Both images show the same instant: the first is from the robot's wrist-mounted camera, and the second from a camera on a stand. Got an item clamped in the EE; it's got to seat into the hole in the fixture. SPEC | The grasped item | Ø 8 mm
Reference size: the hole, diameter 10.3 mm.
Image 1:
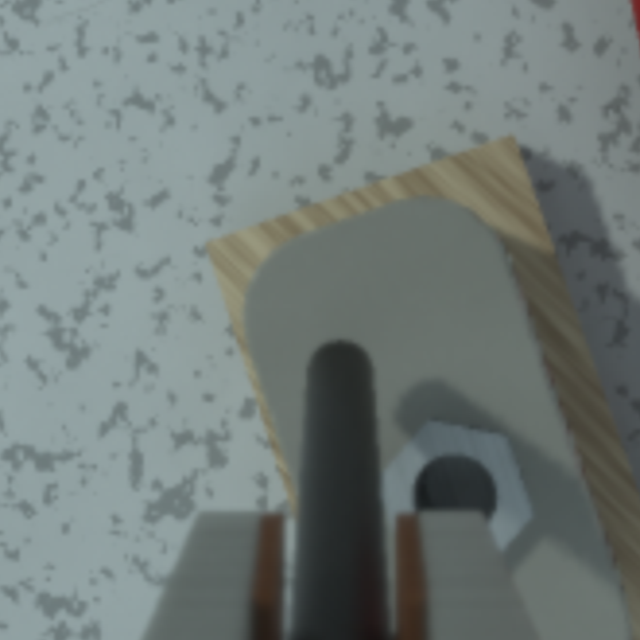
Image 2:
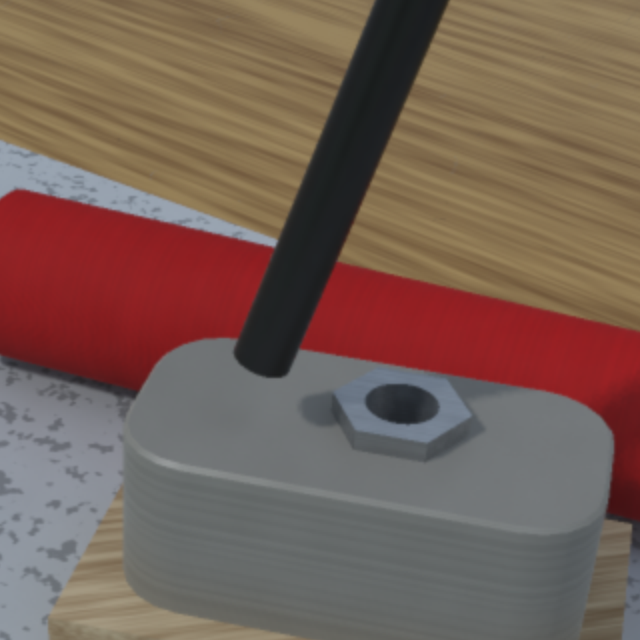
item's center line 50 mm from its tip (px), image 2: (404, 17)
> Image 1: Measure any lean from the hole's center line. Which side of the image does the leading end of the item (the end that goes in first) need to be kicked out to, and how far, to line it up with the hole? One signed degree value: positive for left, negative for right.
-8°
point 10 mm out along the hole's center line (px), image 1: (448, 506)
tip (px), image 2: (261, 359)
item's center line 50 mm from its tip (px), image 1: (340, 537)
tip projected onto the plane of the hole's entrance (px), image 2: (259, 408)
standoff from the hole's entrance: 7.8 mm
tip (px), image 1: (340, 372)
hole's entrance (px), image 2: (402, 403)
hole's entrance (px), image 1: (454, 496)
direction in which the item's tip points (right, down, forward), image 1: [0.00, -0.18, 0.98]
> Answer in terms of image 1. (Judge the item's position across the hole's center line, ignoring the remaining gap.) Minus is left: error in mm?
-12.9 mm
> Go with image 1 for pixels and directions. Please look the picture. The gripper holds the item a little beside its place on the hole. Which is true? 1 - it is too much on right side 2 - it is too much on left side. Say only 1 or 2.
2
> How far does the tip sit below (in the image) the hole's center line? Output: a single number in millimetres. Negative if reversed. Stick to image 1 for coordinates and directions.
-15.1
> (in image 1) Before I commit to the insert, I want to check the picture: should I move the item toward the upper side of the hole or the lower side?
Move it toward the lower side in the picture.
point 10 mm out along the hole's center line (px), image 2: (409, 341)
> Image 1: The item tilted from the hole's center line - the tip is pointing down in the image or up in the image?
up
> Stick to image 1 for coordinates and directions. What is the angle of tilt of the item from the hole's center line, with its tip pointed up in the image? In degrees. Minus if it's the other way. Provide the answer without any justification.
15
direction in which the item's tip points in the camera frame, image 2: [-0.35, 0.77, 0.54]
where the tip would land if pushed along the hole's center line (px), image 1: (348, 370)
